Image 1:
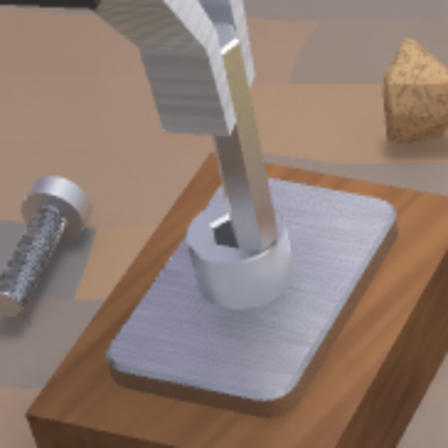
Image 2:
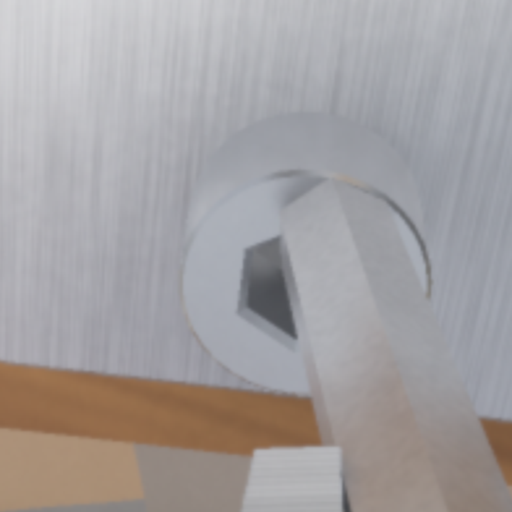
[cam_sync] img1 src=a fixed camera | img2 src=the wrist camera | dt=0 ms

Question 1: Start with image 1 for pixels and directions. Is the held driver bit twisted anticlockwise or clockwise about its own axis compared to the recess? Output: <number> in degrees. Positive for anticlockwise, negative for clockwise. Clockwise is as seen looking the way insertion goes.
11
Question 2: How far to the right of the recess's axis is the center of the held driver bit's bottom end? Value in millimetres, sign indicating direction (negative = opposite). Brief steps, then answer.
Tip at (256, 236), recess at (235, 229)
Gap along the axis ≈ 0.6 mm
Pushed straight in, it lands at (257, 239)
Its miss has a component of 19.3 px to the right
Scale that way ≈ 4.83 px/mm
Offset = 19.3 / 4.83 = 4.0 mm
So: 4.0
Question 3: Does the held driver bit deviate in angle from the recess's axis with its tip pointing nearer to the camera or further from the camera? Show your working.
Tip at (256, 236)
20 mm back along its center line: (241, 168)
If it were straight, that would be at (239, 160)
The difference has a component of 7.3 px nearer to the camera
At about 3.08 px/mm, that's 7.3 / 3.08 = 2.4 mm
Its back end leans asin(2.4 / 20) = 7° that way, so its tip points further from the camera
So: further
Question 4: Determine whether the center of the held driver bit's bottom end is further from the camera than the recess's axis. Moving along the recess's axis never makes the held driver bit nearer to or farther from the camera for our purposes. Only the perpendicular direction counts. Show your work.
Image 1: tip at (256, 236), recess at (235, 229)
Image 2: tip at (332, 232), recess at (304, 289)
Let g be the gap along the axis, d the offset away from image 1's camera, and s the offset to the right in image 1
s ≈ 4.0 mm
In image 1 it looks -2.2 mm out along the axis: 0.78 g + 0.63 d = -2.2
In image 2 it looks 2.2 mm across the axis (right is positive): -0.91 d - 0.42 s = 2.2
Solving: g = 0.6 mm, d = -4.3 mm
So: no
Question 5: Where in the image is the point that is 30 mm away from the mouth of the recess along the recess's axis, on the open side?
(208, 113)
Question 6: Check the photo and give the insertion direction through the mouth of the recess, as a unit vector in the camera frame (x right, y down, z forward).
[0.02, 0.66, 0.75]
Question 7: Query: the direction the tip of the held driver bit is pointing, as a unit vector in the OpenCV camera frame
[-0.01, 0.58, 0.82]
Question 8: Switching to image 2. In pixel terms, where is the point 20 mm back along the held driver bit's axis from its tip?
(369, 346)
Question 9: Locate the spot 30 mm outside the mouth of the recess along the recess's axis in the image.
(304, 507)
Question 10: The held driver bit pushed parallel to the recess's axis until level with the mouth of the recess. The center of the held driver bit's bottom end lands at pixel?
(332, 229)
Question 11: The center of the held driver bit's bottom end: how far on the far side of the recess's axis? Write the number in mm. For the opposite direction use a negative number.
-5.4
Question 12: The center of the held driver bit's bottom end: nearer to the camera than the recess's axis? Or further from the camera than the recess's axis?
nearer
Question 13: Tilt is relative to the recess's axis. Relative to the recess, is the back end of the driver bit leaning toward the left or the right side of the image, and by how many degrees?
Toward the right side, 6 degrees
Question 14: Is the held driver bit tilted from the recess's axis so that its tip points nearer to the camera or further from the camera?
further
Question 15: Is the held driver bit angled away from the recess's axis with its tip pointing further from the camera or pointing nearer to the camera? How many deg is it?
3° further
